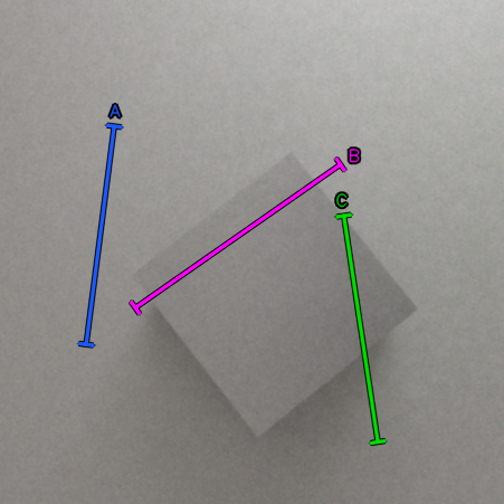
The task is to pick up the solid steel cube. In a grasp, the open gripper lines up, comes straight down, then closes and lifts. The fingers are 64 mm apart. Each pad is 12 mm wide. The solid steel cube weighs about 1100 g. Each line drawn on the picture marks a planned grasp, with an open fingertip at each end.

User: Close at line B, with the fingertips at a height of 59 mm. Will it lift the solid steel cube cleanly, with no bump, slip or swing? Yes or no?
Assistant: No
